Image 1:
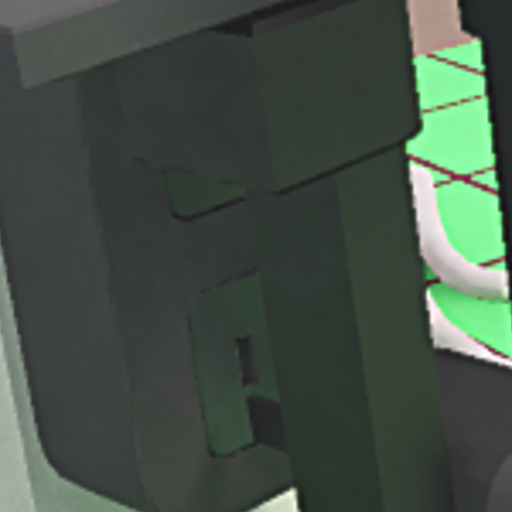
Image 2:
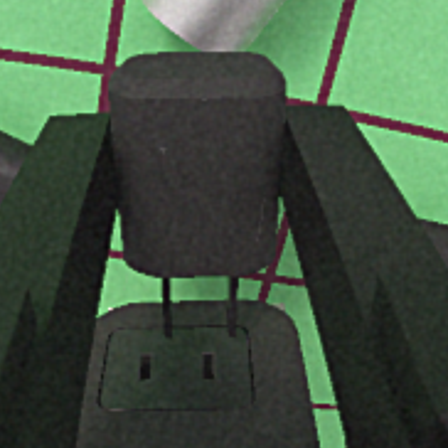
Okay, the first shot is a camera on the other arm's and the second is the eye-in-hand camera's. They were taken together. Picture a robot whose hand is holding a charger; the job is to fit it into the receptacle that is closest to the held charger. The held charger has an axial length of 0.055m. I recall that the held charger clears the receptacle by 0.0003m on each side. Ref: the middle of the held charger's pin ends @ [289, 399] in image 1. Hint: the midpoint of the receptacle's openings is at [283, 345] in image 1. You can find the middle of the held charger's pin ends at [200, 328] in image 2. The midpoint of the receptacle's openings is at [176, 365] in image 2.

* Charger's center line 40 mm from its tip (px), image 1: [497, 467]
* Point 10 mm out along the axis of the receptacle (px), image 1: [332, 361]
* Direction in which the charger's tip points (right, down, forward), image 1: [-0.71, -0.20, 0.67]
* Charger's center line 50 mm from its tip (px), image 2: [197, 92]
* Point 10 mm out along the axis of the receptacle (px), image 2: [173, 329]
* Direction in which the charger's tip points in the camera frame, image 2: [0.00, 0.85, 0.52]
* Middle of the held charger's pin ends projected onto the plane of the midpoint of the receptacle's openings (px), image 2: [201, 349]
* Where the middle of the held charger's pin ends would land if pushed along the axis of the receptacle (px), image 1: [260, 389]

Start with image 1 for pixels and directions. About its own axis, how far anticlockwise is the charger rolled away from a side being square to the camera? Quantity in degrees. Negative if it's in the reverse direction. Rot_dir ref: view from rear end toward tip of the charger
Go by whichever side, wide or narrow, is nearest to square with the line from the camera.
36

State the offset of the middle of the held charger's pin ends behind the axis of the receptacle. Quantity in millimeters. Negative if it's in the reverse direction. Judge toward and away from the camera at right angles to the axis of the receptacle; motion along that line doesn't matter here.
-1

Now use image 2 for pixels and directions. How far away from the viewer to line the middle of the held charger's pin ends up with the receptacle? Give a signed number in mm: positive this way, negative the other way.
-4

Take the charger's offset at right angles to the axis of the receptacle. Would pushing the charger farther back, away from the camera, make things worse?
Yes
